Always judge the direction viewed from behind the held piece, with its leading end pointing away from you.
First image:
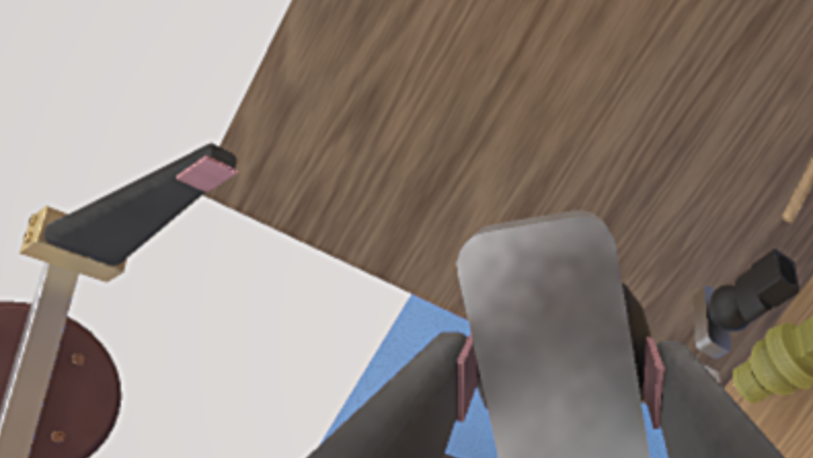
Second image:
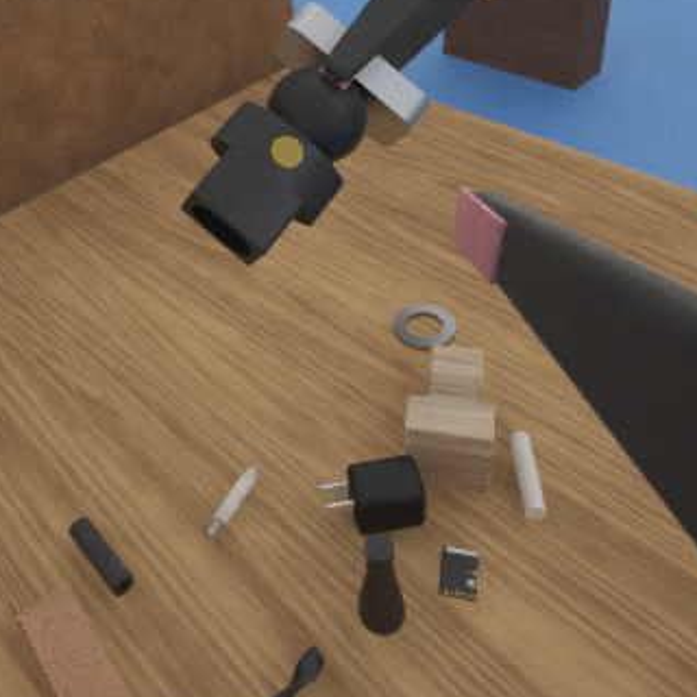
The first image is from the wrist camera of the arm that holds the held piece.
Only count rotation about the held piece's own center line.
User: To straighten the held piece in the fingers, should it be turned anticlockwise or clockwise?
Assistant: Clockwise
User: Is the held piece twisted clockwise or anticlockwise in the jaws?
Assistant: Anticlockwise
